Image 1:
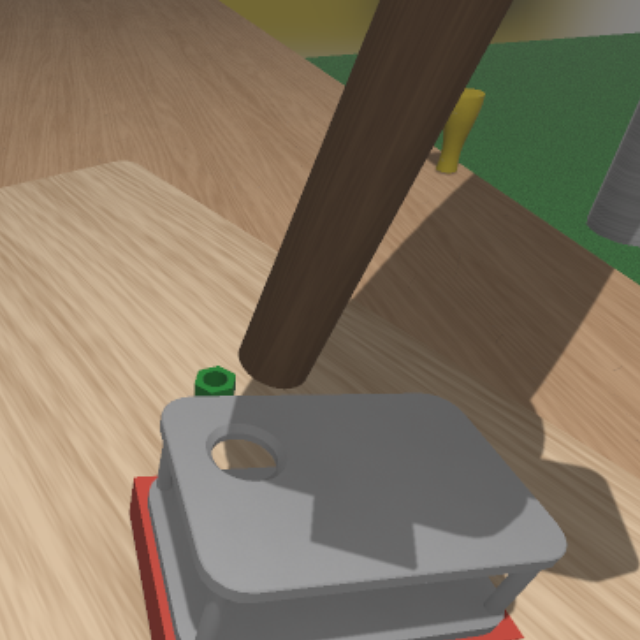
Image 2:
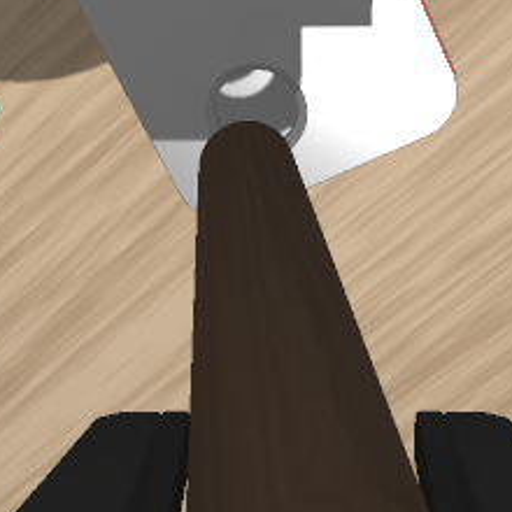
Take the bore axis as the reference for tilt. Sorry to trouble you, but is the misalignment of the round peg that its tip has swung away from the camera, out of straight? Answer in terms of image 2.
Yes

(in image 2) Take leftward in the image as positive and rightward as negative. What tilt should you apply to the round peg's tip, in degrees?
-6°

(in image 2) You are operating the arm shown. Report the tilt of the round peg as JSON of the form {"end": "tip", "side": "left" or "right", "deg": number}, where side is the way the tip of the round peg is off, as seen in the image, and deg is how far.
{"end": "tip", "side": "left", "deg": 6}
